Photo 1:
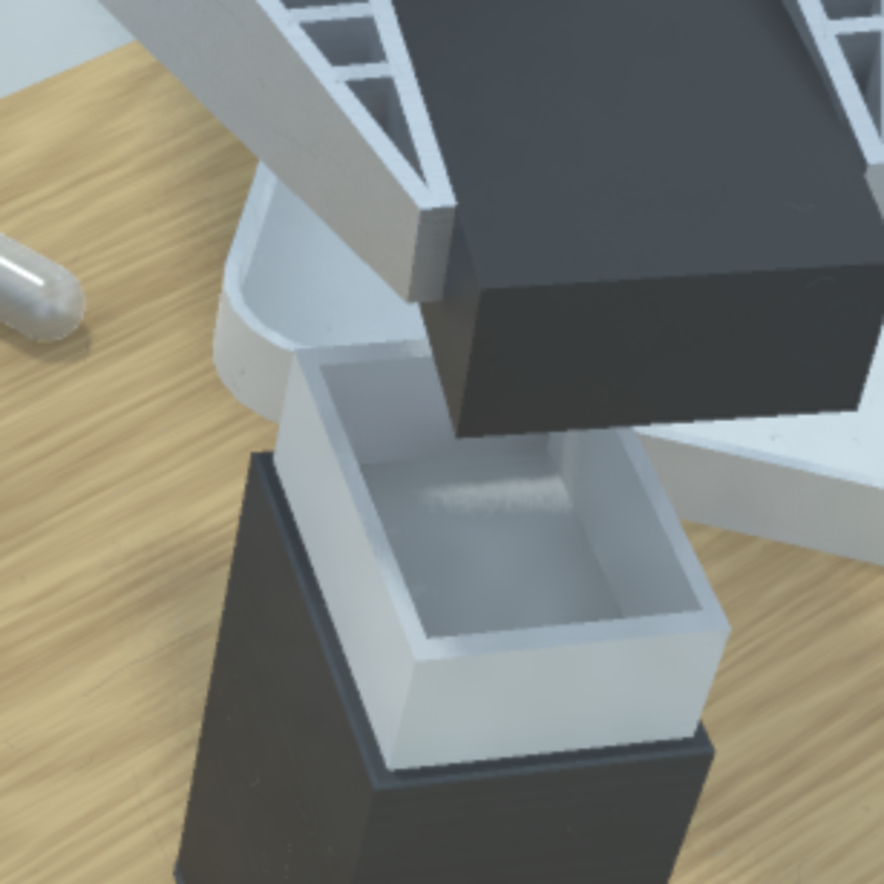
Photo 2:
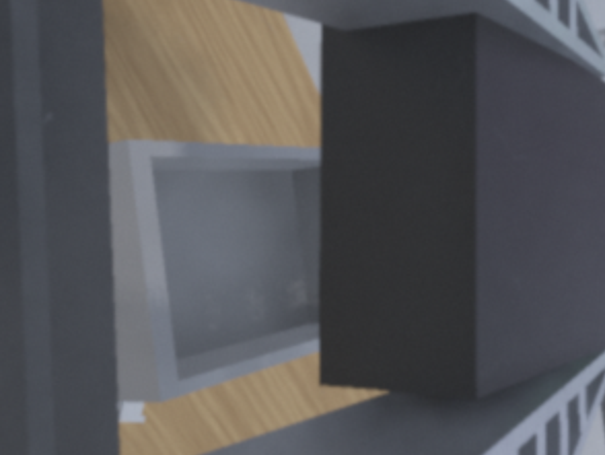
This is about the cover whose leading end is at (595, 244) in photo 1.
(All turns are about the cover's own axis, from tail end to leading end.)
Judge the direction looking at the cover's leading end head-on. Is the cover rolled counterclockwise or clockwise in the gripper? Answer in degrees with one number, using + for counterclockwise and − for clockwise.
3.0
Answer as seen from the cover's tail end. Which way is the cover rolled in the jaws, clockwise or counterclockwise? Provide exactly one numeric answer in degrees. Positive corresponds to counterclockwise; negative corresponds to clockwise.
-3.0
